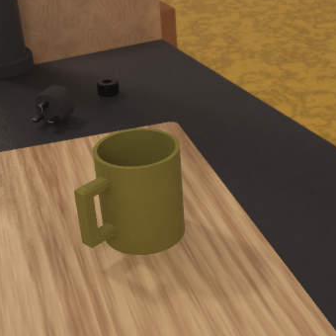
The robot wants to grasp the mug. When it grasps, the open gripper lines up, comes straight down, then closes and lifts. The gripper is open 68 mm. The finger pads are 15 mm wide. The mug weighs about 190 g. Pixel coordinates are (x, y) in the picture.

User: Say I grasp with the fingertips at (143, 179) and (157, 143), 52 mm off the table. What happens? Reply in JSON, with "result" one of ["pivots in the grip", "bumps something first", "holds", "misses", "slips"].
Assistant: {"result": "holds"}
